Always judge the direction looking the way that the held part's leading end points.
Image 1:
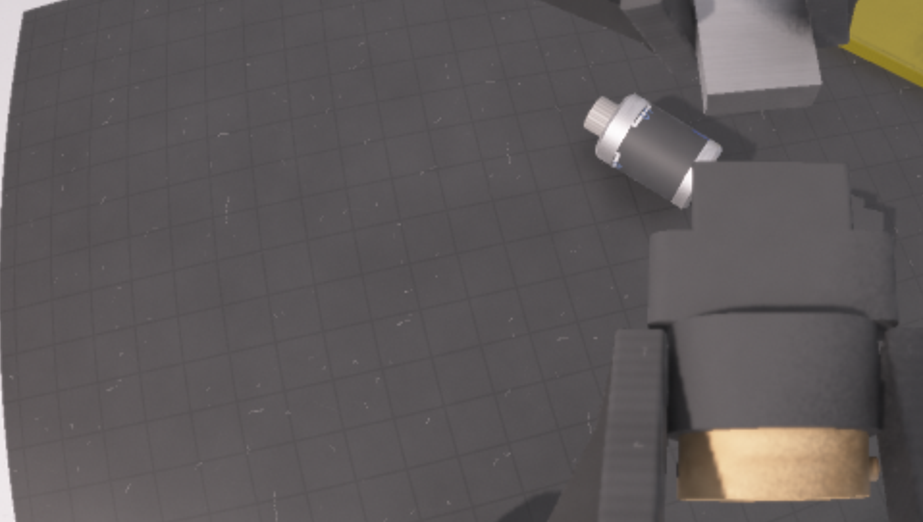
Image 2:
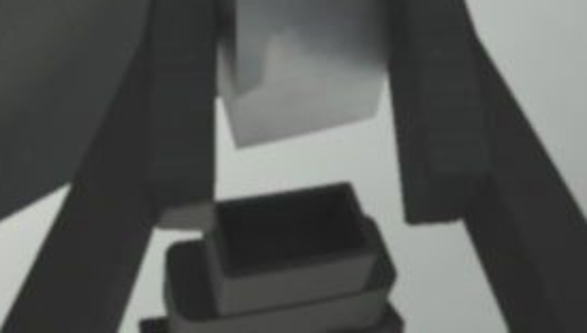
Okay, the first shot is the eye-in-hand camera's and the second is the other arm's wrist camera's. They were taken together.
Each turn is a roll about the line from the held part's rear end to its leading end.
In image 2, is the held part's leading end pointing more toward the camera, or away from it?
toward
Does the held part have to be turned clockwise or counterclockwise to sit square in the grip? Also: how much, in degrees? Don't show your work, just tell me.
0 deg
